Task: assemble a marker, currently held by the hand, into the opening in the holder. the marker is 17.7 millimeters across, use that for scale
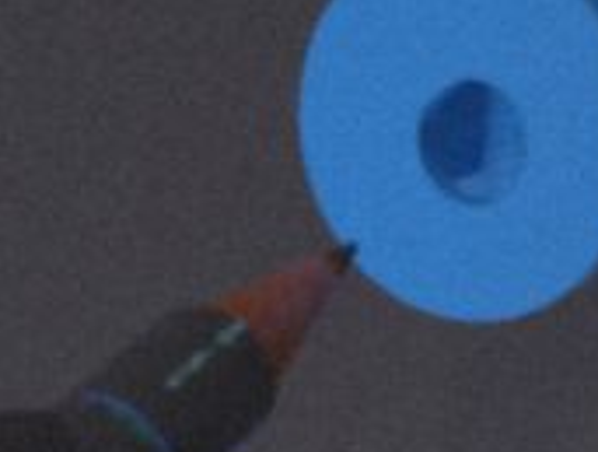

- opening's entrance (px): [471, 143]
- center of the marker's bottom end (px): [352, 247]
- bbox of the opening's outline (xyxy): [417, 79, 527, 206]
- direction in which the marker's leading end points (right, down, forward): [0.56, -0.48, 0.67]
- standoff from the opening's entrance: 31 mm
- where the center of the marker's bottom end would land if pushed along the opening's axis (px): [480, 193]
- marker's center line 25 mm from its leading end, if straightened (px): [233, 297]
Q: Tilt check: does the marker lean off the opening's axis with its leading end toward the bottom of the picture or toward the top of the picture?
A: up
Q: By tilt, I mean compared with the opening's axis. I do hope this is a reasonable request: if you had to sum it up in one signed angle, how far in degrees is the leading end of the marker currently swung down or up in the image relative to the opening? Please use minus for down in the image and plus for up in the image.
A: +10.2°
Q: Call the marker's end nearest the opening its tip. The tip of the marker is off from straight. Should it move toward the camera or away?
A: toward
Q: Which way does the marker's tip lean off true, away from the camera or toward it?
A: Away
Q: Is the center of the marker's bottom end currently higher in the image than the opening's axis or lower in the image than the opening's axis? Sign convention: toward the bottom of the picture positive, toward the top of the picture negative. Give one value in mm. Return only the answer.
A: 7
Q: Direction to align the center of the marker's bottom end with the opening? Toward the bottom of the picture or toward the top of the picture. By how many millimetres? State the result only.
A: 7 mm up
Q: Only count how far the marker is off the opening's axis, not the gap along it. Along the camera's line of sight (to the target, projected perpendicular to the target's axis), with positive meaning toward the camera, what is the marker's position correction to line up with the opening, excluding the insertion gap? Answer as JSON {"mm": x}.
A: {"mm": 2}
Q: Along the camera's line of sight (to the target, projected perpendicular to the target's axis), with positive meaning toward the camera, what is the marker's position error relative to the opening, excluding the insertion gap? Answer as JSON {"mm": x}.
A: {"mm": -2}
